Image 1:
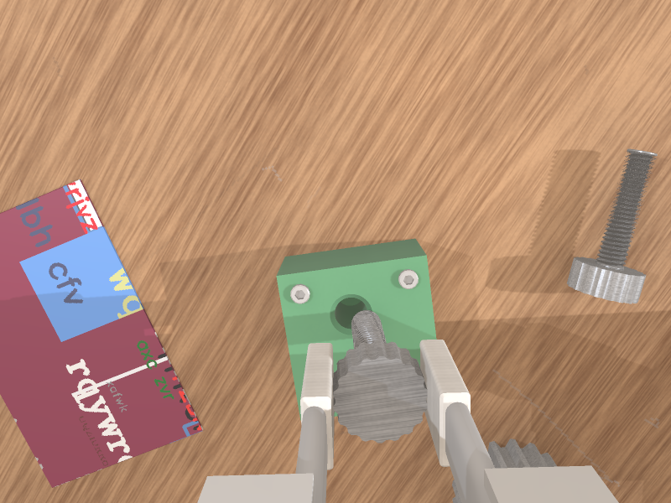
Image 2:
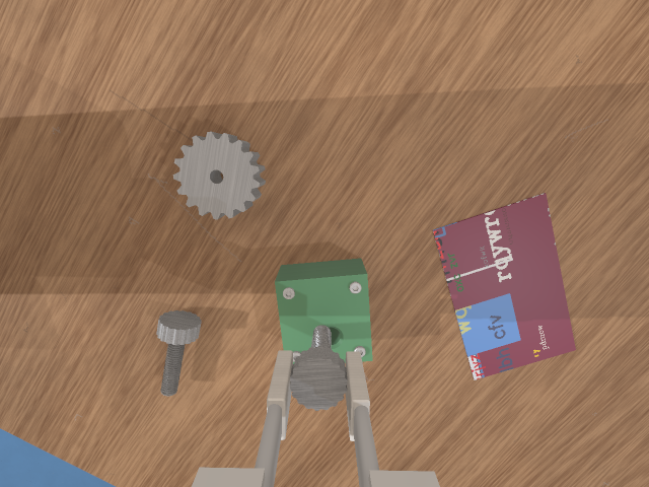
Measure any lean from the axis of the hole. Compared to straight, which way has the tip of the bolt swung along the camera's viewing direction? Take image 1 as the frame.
Toward the camera
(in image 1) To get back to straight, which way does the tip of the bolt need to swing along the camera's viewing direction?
Away from the camera
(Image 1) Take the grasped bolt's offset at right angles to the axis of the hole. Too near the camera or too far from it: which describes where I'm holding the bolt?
Too far from it.
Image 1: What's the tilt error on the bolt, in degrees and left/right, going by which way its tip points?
2° left
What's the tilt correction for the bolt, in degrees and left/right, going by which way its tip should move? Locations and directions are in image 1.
2° right
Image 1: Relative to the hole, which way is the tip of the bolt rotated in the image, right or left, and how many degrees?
Left, 2 degrees
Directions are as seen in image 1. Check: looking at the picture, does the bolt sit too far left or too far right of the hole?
Too far right
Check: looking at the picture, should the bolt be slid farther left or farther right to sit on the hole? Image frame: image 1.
Farther left
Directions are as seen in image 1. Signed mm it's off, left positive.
-3.7 mm
